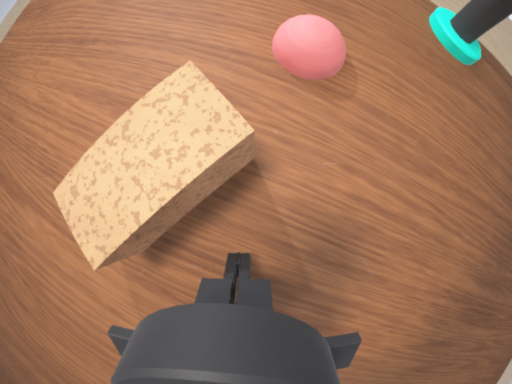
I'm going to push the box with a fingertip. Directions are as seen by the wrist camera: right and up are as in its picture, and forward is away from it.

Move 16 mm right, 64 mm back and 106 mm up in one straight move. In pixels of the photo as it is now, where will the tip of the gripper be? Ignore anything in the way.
(265, 59)

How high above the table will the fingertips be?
79 mm

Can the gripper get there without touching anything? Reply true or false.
false
